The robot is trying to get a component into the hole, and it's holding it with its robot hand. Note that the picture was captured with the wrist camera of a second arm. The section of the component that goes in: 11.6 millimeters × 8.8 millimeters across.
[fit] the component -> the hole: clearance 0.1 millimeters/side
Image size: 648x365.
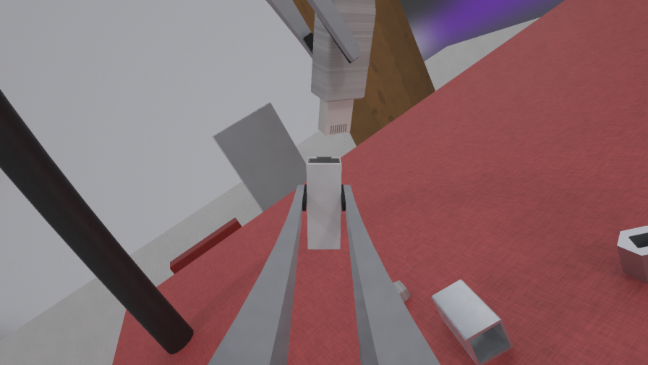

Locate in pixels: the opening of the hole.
x=323, y=160
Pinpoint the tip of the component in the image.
x=333, y=130
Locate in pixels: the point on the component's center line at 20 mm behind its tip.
x=338, y=82
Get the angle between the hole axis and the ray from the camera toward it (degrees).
76
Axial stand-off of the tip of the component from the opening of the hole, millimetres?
12.6 mm
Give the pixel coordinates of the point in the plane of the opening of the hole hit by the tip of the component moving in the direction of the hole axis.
x=333, y=160
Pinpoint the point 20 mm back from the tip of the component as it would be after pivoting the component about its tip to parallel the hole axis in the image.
x=334, y=80
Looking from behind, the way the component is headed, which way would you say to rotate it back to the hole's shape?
Clockwise.
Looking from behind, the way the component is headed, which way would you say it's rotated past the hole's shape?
Counterclockwise.
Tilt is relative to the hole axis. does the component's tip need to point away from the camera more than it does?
no
